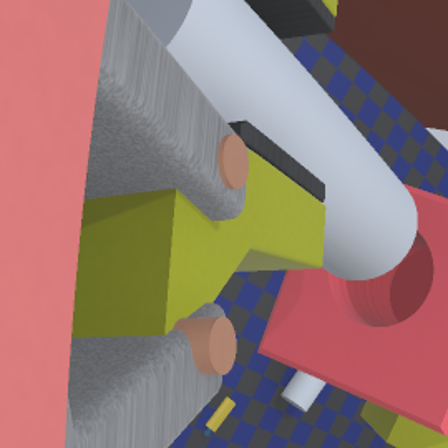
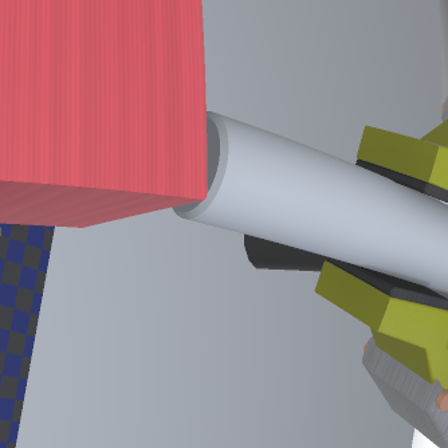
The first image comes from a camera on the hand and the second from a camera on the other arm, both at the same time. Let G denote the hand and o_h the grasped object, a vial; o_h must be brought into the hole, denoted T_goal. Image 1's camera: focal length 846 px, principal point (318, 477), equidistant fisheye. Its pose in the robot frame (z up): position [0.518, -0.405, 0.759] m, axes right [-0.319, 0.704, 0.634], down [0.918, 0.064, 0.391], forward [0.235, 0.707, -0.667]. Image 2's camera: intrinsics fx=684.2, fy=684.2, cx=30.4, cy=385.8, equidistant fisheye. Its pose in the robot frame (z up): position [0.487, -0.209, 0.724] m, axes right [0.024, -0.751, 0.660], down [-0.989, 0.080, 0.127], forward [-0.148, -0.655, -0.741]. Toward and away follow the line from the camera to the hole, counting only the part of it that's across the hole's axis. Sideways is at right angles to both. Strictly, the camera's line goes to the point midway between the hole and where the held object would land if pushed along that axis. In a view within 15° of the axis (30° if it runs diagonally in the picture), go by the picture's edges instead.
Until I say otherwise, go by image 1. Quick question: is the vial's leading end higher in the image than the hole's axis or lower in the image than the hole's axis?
higher

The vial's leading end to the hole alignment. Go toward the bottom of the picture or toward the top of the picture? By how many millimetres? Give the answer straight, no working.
6 mm down

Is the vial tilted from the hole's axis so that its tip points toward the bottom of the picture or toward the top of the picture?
down

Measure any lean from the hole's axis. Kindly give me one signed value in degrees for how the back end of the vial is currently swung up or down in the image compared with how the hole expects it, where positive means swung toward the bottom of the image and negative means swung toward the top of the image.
-7°
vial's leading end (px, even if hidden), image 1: (363, 226)
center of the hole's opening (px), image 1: (380, 271)
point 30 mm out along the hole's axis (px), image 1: (310, 244)
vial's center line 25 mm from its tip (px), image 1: (307, 176)
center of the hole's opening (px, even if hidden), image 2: (134, 117)
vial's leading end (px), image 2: (191, 163)
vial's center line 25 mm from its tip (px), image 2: (300, 196)
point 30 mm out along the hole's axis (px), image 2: (277, 143)
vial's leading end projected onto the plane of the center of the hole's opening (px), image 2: (131, 155)
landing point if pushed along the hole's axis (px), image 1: (386, 238)
